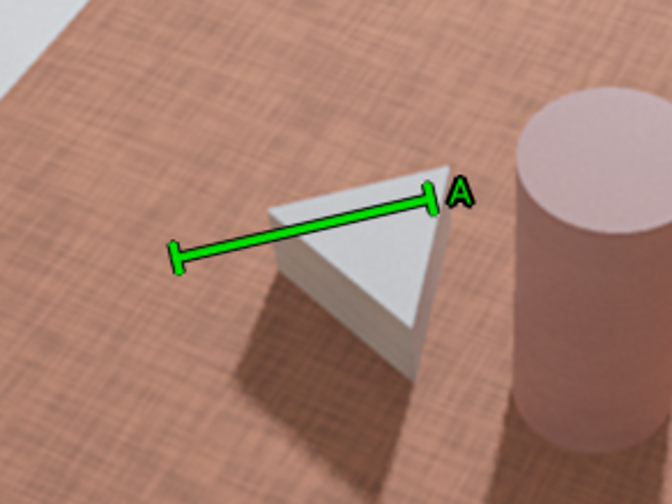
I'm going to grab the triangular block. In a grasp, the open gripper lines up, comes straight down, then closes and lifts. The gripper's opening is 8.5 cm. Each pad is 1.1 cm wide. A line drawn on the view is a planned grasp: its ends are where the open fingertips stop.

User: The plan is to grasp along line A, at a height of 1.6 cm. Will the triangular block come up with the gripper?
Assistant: No
